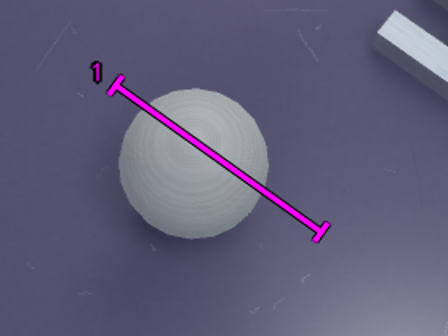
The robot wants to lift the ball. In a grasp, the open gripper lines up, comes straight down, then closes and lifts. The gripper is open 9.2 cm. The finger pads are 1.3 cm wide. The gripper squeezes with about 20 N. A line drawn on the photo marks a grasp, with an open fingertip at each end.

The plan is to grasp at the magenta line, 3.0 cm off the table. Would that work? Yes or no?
Yes
